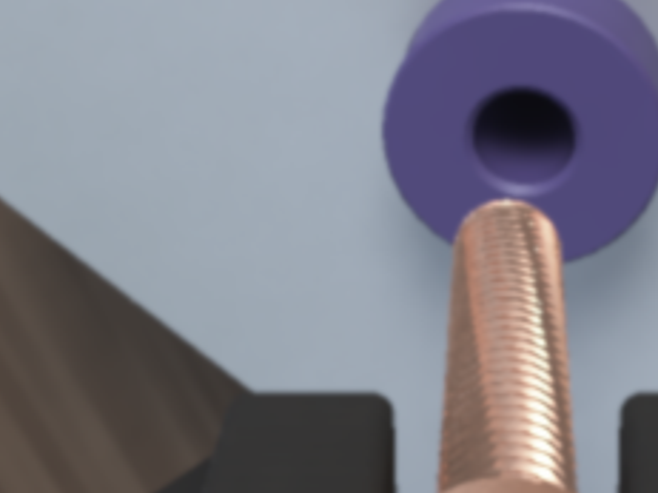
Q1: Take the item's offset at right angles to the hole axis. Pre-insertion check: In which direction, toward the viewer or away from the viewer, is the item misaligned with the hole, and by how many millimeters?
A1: Away from the viewer, 3.6 mm
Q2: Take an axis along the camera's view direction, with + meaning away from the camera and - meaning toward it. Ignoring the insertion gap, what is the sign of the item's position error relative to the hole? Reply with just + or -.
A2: +
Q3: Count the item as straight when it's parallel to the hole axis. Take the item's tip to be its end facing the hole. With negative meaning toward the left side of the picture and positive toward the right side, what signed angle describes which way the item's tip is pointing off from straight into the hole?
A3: -6°
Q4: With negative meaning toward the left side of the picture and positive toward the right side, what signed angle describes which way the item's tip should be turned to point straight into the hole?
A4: +6°
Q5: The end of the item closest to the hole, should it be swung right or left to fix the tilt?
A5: It should be swung right.
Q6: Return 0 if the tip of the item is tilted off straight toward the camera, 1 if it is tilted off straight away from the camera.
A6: 1
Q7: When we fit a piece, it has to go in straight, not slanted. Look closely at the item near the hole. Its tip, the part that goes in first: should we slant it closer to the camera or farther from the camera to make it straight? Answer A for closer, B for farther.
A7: A
